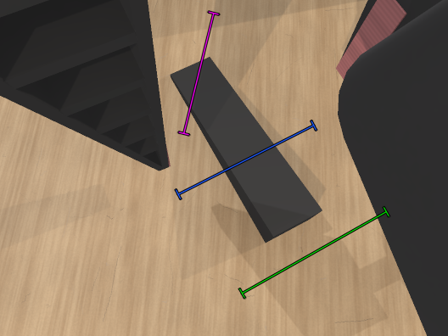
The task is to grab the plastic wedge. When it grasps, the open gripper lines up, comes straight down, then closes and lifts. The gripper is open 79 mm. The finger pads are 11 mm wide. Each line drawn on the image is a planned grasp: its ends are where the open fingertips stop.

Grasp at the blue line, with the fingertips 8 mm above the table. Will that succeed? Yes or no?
Yes
